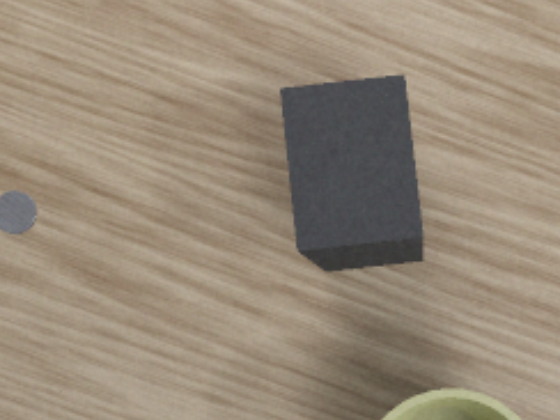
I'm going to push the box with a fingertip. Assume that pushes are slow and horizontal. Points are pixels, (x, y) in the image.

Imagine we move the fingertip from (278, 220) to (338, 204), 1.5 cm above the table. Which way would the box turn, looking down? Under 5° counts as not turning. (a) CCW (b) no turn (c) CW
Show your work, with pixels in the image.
In the image, it goes mostly right.
The center of mass is at (360, 185). Projected to the push's height, it's at (365, 197).
The push's line passes through the center of mass.
Pushing right, through the center of mass, slides it with almost no turn.
Answer: b
